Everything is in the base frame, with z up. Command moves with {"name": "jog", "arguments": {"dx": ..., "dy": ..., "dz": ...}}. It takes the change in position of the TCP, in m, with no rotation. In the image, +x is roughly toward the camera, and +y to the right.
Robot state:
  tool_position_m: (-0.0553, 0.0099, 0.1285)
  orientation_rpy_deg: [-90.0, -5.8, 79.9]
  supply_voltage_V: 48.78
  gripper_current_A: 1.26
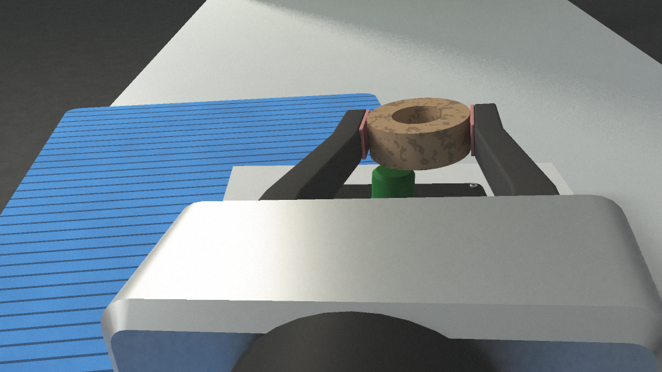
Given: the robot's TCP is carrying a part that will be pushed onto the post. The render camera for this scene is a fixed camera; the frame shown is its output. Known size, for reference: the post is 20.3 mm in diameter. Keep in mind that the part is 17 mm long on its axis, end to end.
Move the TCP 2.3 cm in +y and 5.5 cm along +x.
{"name": "jog", "arguments": {"dx": 0.0550, "dy": 0.0230, "dz": 0.0000}}
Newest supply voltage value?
48.78 V
